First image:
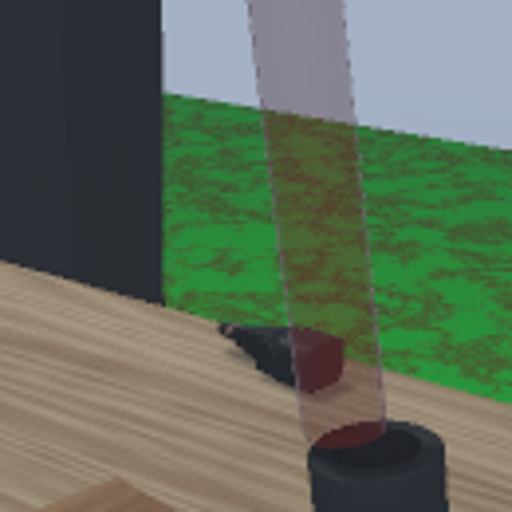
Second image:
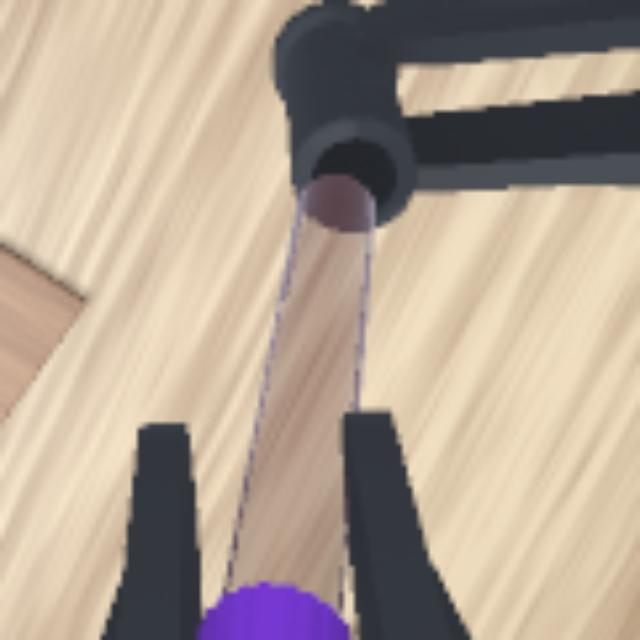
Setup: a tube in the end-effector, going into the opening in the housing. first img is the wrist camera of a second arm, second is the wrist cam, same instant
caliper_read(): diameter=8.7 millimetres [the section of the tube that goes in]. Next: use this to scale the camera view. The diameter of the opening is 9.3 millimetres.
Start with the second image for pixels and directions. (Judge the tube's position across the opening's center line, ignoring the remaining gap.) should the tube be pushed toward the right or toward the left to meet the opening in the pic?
toward the right
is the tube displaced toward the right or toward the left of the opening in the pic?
toward the left
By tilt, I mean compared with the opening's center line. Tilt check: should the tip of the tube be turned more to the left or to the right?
left
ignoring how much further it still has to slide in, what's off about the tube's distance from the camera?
it's too far
